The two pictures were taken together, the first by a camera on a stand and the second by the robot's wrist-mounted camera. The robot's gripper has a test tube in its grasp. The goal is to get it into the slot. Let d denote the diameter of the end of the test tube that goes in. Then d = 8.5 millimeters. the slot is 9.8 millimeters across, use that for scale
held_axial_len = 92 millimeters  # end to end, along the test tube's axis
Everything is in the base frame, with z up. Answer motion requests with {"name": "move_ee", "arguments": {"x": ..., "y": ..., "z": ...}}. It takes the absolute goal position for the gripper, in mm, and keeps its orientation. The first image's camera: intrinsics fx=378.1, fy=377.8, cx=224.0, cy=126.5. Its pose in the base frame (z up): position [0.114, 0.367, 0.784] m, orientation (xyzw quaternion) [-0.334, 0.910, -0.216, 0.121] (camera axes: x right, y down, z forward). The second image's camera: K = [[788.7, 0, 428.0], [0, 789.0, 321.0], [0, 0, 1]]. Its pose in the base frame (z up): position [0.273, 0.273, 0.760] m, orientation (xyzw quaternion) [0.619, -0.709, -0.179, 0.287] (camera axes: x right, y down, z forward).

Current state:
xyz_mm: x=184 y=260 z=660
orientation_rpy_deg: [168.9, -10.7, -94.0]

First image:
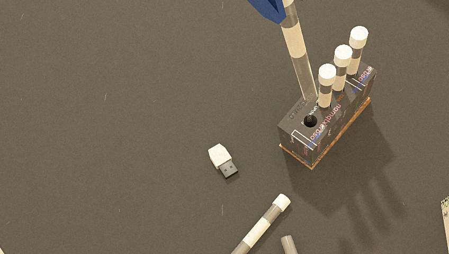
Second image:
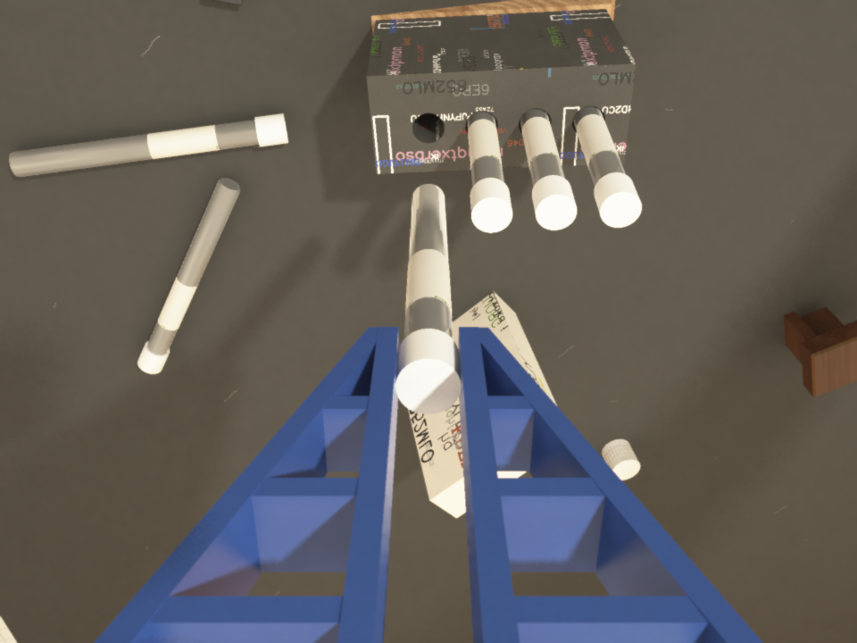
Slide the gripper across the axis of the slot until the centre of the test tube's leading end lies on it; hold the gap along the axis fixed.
{"name": "move_ee", "arguments": {"x": 184, "y": 260, "z": 660}}
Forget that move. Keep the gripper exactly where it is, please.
{"name": "move_ee", "arguments": {"x": 184, "y": 260, "z": 660}}
